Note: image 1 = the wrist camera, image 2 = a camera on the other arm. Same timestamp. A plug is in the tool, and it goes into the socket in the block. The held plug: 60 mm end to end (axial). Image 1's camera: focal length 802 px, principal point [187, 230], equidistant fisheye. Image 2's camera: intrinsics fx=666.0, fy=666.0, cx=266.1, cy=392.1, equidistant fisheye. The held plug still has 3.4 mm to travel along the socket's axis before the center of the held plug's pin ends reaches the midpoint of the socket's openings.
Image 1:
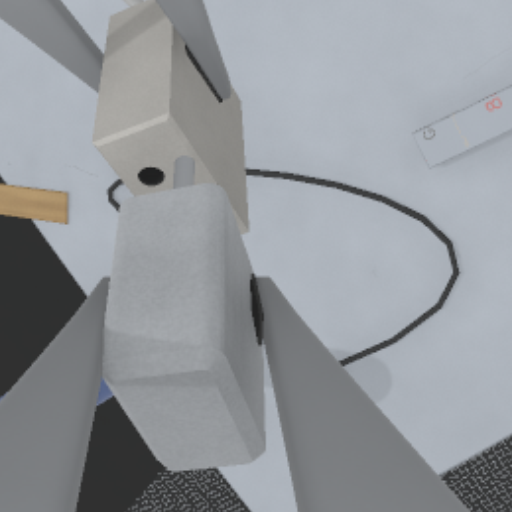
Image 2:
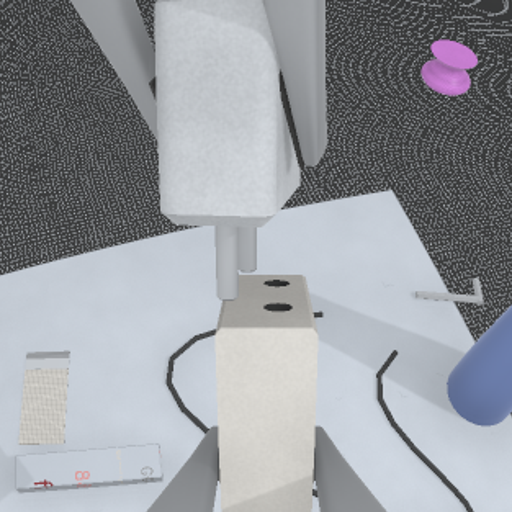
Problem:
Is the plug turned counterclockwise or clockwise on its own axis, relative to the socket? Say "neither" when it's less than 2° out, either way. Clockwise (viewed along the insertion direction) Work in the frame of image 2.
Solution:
clockwise
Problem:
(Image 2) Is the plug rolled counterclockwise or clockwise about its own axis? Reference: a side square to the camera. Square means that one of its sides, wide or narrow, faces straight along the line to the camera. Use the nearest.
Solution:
clockwise
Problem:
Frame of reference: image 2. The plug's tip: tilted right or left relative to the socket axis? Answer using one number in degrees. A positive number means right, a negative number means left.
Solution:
0.0
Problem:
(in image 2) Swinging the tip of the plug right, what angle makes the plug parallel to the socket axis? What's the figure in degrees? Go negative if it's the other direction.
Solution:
0.0
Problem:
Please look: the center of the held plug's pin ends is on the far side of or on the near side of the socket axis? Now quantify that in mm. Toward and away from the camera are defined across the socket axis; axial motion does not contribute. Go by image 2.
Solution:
near side, 3.2 mm
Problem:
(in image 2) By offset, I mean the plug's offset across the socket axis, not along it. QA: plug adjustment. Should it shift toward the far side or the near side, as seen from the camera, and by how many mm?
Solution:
Far side, 3.2 mm
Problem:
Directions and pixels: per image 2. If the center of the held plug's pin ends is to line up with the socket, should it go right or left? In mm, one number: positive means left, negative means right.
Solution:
-8.4
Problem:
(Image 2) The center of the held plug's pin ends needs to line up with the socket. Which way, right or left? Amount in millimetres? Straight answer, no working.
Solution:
right, 8.4 mm
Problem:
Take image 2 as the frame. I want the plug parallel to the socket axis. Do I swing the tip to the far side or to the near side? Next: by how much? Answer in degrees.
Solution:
near side, 3.4°
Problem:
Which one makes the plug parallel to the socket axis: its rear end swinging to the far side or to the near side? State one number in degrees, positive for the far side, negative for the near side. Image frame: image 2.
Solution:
3.4
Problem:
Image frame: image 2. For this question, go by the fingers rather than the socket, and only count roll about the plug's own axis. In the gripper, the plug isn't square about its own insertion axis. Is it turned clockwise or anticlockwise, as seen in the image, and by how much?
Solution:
anticlockwise, 16.2°
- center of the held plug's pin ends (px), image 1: [196, 193]
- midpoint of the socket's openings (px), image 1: [170, 202]
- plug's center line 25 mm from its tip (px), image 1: [193, 277]
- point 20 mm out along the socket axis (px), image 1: [168, 269]
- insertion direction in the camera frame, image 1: [0.01, -0.75, 0.66]
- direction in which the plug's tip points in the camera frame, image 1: [0.03, -0.72, 0.70]
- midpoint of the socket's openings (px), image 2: [277, 294]
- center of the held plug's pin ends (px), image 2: [238, 283]
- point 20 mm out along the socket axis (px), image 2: [277, 203]
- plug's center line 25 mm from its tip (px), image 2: [236, 166]
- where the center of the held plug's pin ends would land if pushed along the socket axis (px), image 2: [238, 298]
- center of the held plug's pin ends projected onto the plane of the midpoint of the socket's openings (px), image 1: [196, 182]
